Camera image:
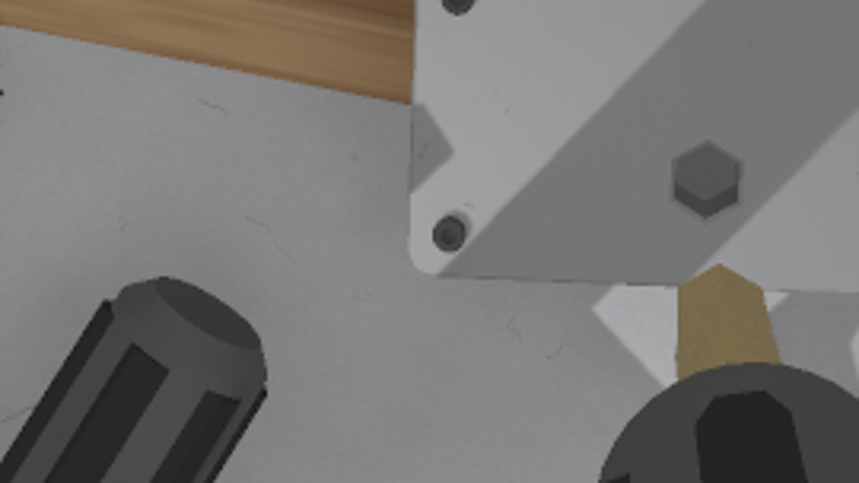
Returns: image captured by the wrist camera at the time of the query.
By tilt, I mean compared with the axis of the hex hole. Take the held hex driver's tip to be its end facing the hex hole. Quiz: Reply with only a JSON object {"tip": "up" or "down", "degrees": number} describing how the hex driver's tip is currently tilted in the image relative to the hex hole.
{"tip": "up", "degrees": 6}
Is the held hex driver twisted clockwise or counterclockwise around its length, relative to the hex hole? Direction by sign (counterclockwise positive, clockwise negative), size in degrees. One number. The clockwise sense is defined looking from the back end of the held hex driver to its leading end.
2
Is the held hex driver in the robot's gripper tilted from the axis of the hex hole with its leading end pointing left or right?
Left
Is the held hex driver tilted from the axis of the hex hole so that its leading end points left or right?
Left
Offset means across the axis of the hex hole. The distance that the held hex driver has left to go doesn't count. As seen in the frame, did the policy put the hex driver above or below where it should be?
Above
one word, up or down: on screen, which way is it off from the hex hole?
up
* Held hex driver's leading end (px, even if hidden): x=719, y=309
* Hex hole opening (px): x=707, y=182
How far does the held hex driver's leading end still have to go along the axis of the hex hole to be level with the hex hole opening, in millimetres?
Can't tell exactly from nearly end-on: probably 59 to 83 mm. A look from the side would help.
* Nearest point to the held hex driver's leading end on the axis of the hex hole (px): x=720, y=343
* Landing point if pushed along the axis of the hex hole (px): x=705, y=158
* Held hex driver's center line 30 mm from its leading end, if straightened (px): x=729, y=430
